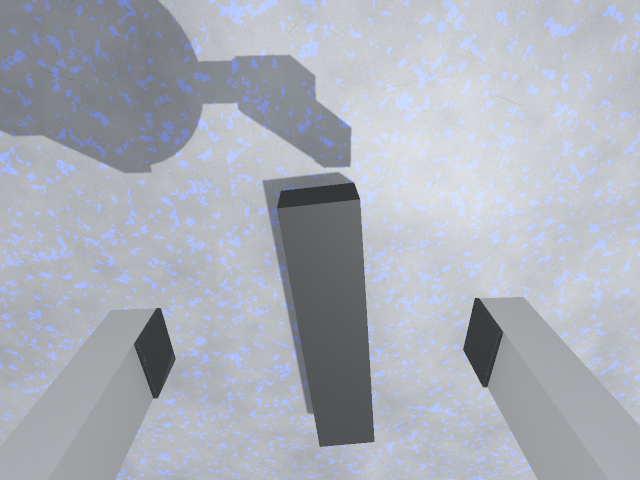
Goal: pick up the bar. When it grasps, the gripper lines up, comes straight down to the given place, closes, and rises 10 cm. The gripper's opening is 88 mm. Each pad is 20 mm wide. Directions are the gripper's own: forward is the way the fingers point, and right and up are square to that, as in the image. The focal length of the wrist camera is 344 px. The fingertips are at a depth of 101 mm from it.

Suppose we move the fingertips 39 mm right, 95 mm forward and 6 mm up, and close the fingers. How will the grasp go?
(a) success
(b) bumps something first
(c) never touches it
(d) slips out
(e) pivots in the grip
b

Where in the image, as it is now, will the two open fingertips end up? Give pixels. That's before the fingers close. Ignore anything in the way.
(306, 198) and (470, 193)

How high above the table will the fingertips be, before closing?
16 mm

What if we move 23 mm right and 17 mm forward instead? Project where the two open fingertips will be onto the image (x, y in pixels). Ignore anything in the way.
(254, 296) and (513, 287)

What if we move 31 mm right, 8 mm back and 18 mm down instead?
(277, 394) and (570, 384)

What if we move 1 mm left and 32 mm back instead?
(107, 439) and (521, 425)

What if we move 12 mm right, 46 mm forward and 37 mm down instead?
(249, 324) and (438, 318)
